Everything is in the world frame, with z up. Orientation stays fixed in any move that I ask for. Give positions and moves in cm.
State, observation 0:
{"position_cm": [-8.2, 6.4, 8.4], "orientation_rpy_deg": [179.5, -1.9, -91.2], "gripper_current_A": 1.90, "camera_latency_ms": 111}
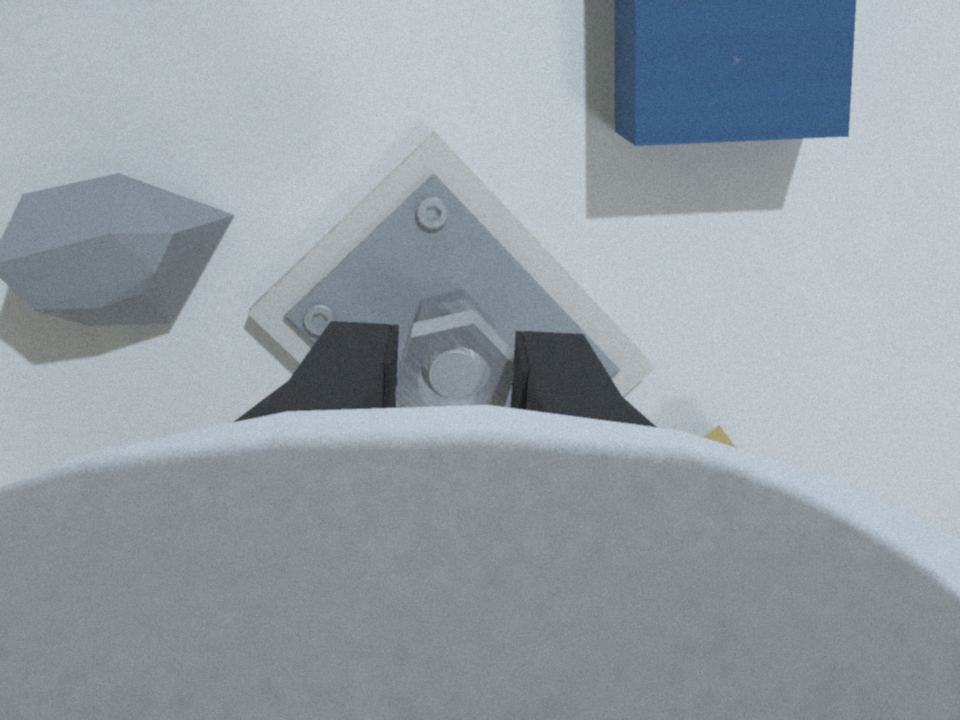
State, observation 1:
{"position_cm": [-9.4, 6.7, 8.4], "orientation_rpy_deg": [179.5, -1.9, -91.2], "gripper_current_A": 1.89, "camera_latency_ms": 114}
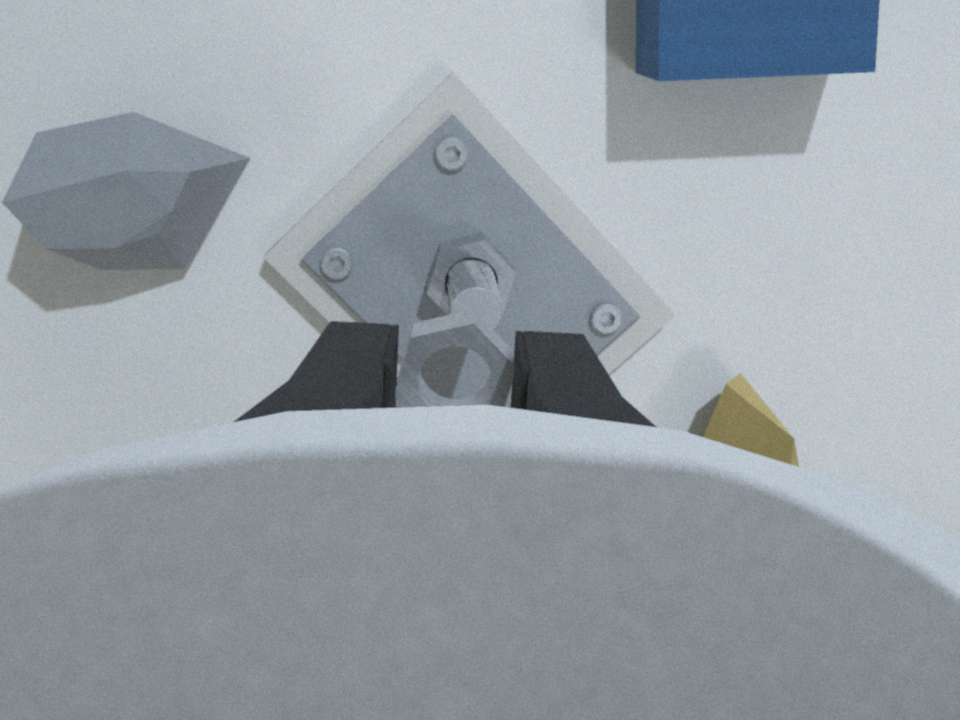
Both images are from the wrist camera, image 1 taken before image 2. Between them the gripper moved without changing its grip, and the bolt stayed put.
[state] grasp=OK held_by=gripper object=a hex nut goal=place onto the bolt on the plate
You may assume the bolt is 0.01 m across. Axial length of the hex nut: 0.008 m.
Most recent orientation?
[179.5, -1.9, -91.2]
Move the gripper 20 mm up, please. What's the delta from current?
[0.0, 0.0, 2.0]
